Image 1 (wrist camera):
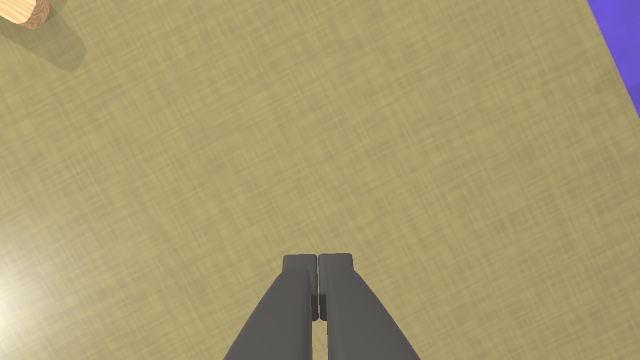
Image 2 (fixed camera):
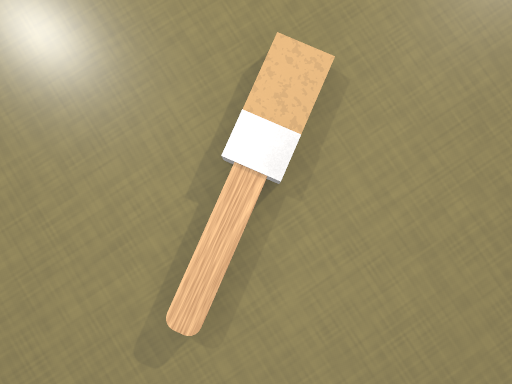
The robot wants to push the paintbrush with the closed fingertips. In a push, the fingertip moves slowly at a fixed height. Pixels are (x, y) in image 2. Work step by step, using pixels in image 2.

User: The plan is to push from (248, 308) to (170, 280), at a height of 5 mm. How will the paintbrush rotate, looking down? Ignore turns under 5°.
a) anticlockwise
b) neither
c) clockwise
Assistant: Center of mass: (251, 168)
Looking along the push, its line passes 68 mm left of the center of mass.
Pushing on the left turns it clockwise.
Answer: c
